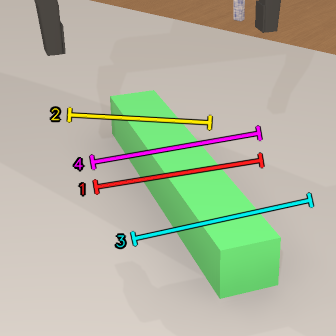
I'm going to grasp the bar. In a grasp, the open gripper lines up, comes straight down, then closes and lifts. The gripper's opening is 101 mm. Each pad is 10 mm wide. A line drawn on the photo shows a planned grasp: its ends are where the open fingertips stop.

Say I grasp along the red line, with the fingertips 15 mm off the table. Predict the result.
It's held firmly, and lifts cleanly.
